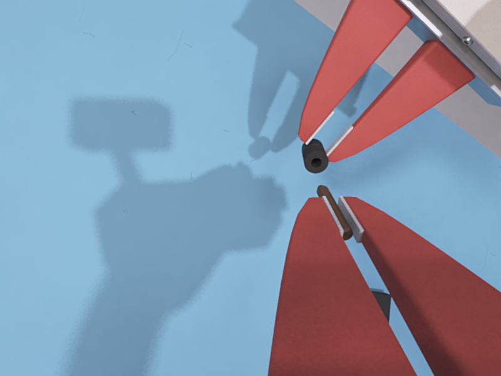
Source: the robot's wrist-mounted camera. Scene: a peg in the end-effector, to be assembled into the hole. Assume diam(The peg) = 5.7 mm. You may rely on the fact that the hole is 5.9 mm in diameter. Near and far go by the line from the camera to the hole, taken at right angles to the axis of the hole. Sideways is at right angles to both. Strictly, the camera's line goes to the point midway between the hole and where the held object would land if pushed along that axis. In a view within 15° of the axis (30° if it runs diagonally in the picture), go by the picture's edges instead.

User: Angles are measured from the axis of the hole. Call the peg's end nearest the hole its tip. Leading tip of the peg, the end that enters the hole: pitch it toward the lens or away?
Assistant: Away
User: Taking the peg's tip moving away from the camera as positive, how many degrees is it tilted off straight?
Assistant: -3.0°
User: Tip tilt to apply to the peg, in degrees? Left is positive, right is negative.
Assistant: -6.4°
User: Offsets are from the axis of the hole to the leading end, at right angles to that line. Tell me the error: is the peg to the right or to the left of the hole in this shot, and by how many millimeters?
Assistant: To the left, 1.3 millimeters
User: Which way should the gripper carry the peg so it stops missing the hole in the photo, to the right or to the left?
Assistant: It should carry it to the right.
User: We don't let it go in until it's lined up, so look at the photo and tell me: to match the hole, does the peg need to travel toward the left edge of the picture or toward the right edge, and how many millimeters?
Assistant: Toward the right edge, 1.3 mm
